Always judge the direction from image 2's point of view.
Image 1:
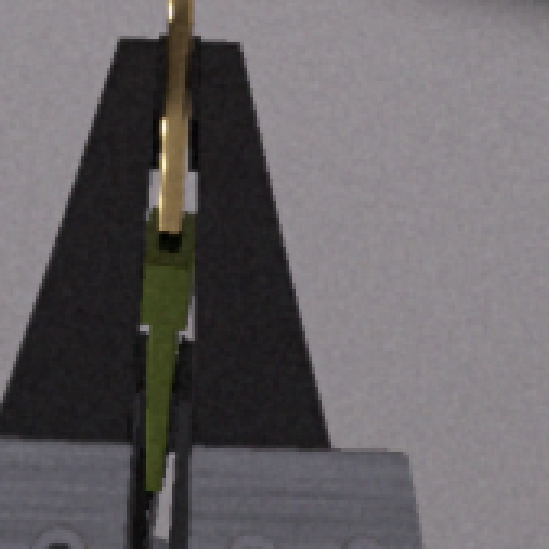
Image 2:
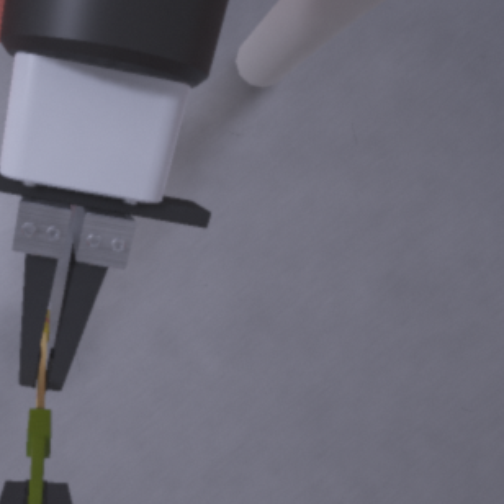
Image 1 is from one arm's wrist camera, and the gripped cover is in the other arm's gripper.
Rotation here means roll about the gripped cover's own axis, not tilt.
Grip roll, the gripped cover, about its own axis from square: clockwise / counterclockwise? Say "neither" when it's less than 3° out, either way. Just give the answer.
neither
